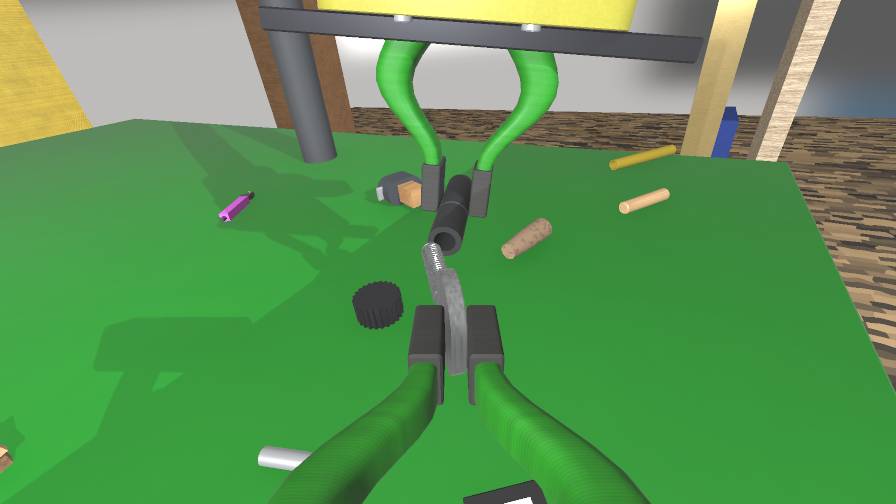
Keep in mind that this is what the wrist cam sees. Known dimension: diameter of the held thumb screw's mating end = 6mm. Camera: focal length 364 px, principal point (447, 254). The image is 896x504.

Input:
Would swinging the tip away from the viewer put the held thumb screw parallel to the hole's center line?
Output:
no
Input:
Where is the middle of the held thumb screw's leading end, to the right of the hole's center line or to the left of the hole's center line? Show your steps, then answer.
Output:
Tip at (430, 250), hole at (444, 241)
Gap along the axis ≈ 5.5 mm
Pushed straight in, it lands at (434, 240)
Its miss has a component of 10.3 px to the left
Scale that way ≈ 3.17 px/mm
Offset = 10.3 / 3.17 = 3.2 mm
Answer: left
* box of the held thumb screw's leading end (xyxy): [421, 242, 440, 257]
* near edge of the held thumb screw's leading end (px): (433, 241)
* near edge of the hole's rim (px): (447, 232)
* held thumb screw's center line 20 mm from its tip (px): (442, 292)
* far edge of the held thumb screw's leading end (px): (428, 257)
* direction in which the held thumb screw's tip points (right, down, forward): [-0.19, -0.56, 0.81]
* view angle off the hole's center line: 34 deg
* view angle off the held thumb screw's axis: 35 deg
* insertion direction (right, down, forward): [0.15, -0.57, 0.81]
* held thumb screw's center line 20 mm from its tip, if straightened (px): (416, 293)
